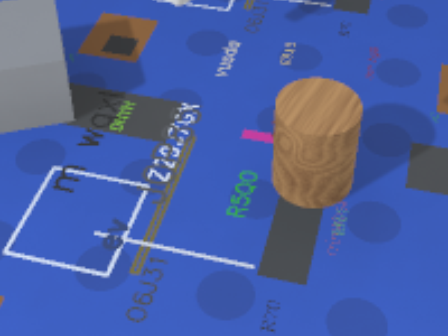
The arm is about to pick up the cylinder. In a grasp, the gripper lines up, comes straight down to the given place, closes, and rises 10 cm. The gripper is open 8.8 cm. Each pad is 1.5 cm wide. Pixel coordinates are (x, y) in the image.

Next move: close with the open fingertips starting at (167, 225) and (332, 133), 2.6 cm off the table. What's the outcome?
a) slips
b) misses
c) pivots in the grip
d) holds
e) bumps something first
e
